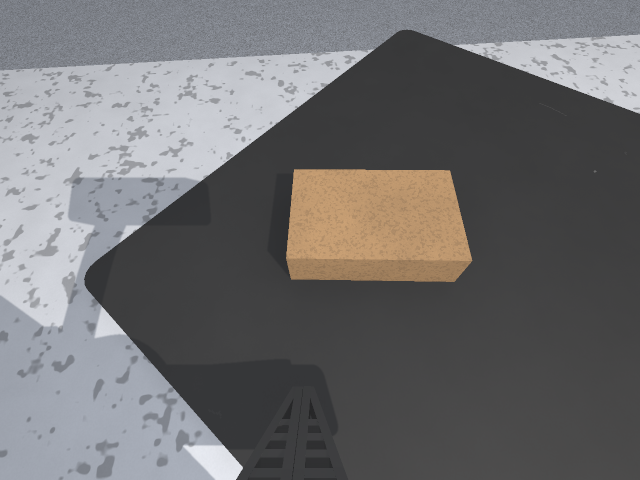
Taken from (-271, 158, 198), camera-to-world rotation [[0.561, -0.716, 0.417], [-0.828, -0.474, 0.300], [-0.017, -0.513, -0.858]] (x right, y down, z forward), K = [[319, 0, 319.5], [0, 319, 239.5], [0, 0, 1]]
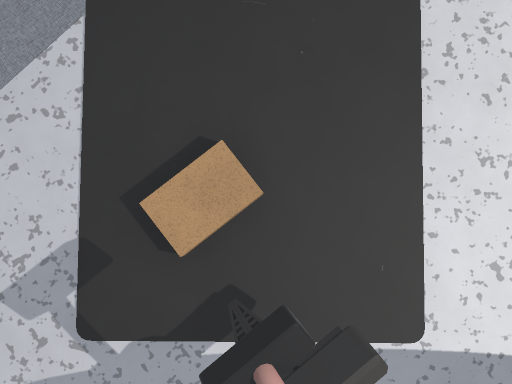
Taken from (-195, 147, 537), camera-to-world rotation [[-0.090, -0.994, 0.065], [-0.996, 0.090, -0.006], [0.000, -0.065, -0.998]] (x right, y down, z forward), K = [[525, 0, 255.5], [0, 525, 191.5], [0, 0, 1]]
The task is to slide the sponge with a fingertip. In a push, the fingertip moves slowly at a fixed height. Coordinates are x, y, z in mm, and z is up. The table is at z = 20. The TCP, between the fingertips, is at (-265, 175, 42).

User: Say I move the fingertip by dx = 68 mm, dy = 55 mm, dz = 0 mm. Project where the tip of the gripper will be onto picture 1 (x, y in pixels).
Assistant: (293, 227)

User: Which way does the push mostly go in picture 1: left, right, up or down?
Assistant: up

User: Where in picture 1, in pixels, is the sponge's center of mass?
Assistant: (371, 223)

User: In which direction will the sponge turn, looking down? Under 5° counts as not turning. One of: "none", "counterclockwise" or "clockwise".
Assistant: clockwise
